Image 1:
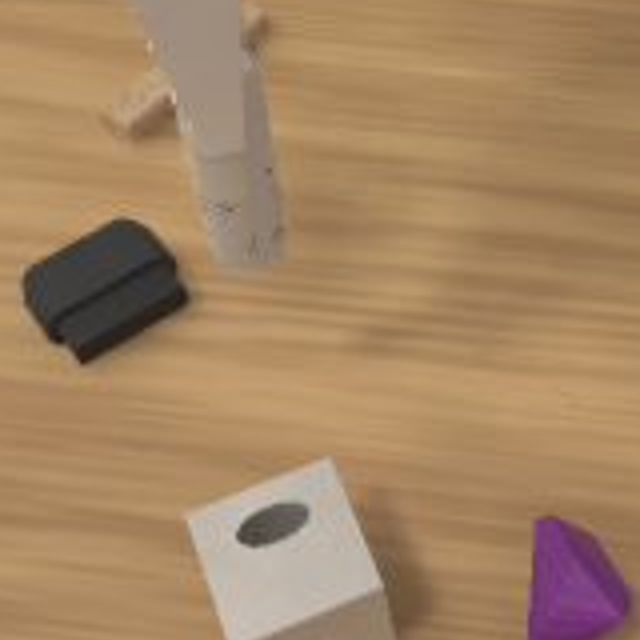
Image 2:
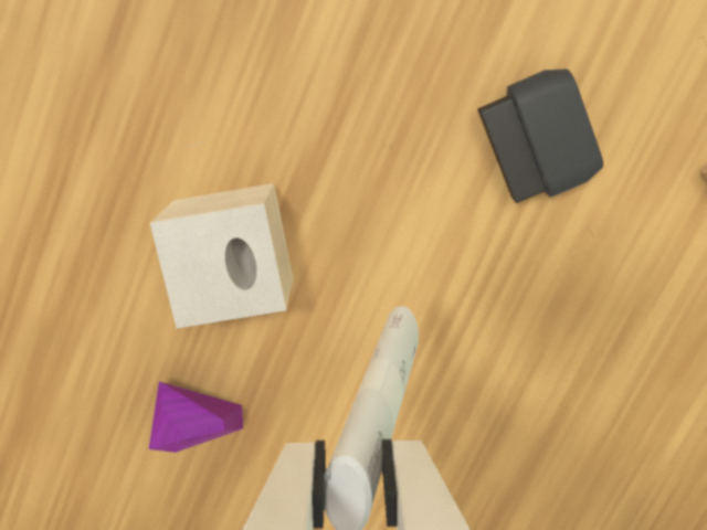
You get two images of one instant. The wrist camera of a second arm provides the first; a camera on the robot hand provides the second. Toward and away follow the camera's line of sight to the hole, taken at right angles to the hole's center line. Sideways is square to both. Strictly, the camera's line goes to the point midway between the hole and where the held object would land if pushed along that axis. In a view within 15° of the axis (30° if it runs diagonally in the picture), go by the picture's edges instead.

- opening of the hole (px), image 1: (273, 524)
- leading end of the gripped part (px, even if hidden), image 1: (252, 251)
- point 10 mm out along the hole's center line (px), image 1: (265, 500)
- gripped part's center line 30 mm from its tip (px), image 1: (236, 179)
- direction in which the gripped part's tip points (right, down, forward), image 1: [-0.09, 0.48, 0.87]
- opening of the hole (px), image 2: (240, 264)
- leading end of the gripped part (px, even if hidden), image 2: (402, 334)
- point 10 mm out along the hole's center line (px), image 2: (236, 274)
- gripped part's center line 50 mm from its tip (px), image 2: (365, 441)
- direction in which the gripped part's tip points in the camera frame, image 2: [0.18, -0.32, 0.93]
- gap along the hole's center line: 35 mm
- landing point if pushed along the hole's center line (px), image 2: (394, 288)
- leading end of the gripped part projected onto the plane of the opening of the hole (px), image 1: (277, 346)
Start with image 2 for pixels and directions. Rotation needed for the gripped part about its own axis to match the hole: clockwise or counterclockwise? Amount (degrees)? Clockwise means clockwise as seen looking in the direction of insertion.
counterclockwise, 9°
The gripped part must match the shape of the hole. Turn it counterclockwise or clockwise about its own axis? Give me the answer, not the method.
counterclockwise
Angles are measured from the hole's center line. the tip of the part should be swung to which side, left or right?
left
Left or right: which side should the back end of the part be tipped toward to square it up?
Right
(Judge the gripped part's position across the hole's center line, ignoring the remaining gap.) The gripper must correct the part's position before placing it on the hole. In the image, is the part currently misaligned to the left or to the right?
To the right
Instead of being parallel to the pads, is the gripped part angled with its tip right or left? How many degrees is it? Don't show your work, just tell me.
right, 12°
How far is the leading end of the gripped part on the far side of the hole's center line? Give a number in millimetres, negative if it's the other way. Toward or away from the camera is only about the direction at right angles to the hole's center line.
2
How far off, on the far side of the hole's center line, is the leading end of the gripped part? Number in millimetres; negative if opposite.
2
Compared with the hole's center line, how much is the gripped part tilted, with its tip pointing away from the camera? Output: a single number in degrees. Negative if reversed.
-4
